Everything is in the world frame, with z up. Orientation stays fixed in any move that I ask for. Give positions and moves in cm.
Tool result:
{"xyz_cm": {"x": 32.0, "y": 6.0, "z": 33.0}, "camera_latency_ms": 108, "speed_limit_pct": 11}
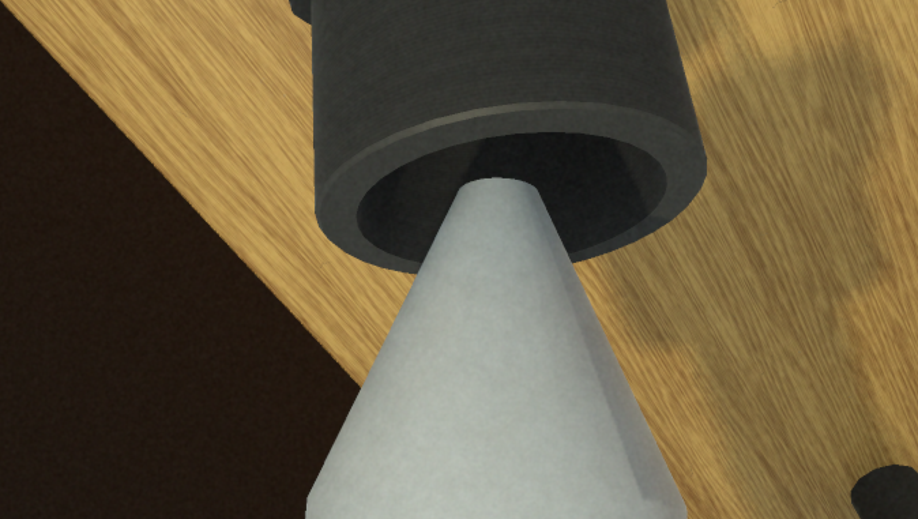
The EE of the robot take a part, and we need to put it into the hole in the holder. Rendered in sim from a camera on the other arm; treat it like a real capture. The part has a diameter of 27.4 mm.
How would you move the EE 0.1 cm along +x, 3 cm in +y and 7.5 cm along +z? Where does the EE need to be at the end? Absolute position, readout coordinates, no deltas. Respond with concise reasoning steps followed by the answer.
Now at {"x": 32.0, "y": 6.0, "z": 33.0}
Move by {"x": 0.1, "y": 3.0, "z": 7.5}
x: 32.0 + 0.1 = 32.1
y: 6.0 + 3.0 = 9.0
z: 33.0 + 7.5 = 40.5
So: {"x": 32.1, "y": 9.0, "z": 40.5}
